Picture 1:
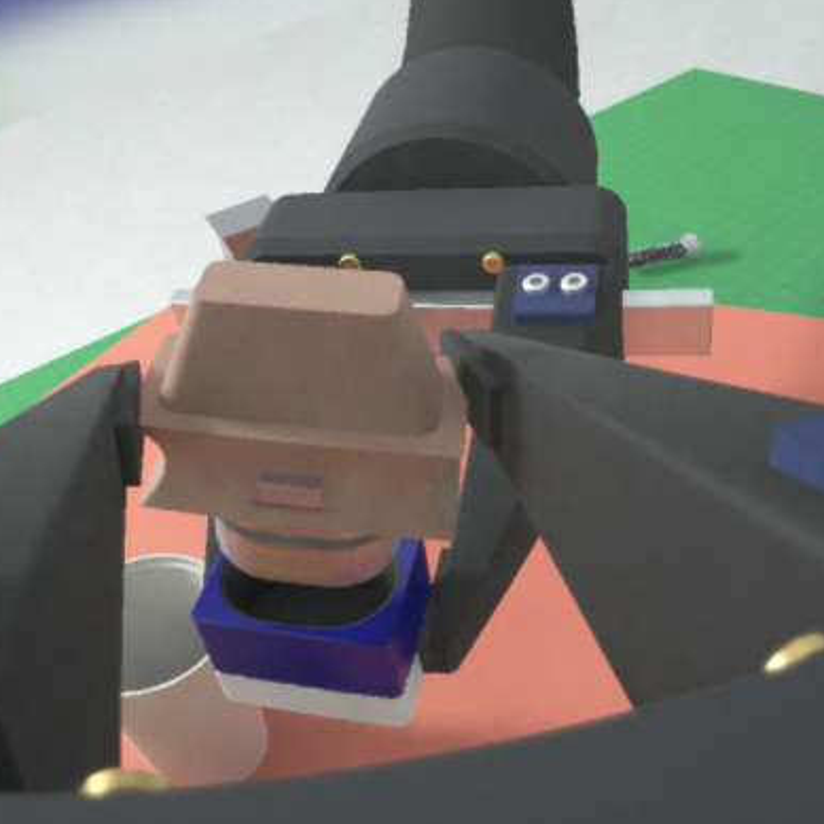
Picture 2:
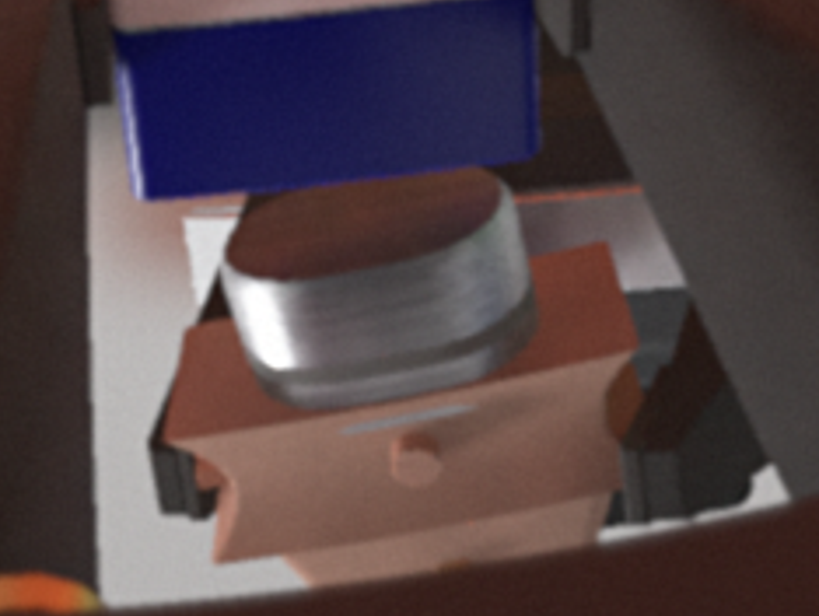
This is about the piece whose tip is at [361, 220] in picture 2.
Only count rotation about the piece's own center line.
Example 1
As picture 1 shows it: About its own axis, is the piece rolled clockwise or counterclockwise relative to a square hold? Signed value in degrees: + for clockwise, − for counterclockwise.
18
